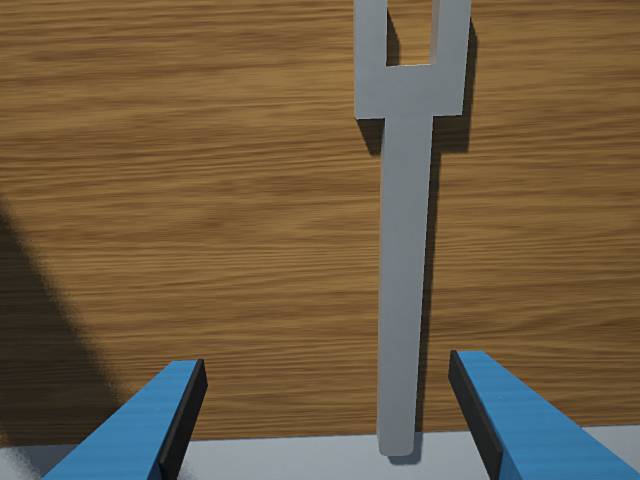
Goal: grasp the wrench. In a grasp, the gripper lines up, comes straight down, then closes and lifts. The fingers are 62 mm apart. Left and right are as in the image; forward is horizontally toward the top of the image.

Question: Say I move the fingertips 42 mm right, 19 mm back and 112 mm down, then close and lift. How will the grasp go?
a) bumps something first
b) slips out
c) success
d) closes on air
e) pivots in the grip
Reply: c
